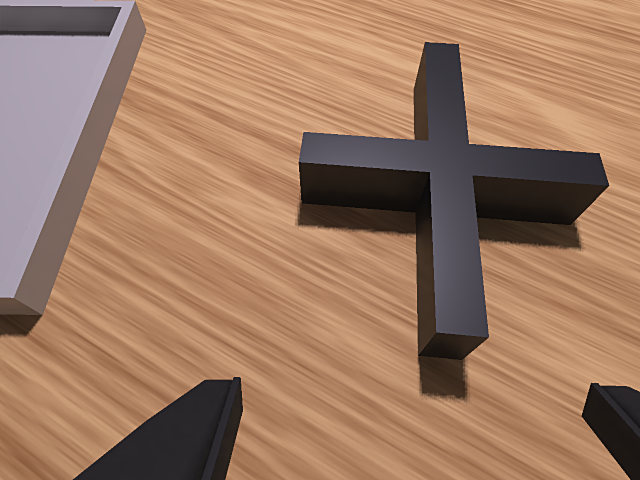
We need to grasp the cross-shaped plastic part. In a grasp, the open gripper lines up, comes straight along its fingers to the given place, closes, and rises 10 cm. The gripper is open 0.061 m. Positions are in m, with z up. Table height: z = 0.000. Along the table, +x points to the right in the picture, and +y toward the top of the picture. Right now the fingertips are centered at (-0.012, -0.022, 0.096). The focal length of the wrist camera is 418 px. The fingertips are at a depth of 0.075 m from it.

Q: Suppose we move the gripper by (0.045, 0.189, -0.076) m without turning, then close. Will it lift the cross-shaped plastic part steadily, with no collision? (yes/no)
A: yes

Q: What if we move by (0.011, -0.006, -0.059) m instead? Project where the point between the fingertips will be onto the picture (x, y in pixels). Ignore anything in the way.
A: (414, 452)
